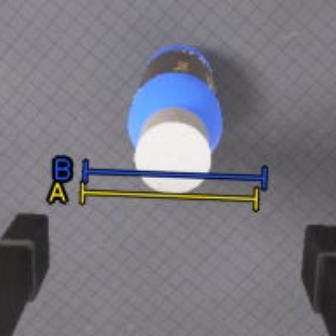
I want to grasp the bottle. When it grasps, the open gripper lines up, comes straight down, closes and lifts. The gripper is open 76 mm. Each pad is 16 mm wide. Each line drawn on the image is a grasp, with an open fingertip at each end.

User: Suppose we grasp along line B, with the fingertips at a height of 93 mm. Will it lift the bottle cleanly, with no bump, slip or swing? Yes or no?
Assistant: No
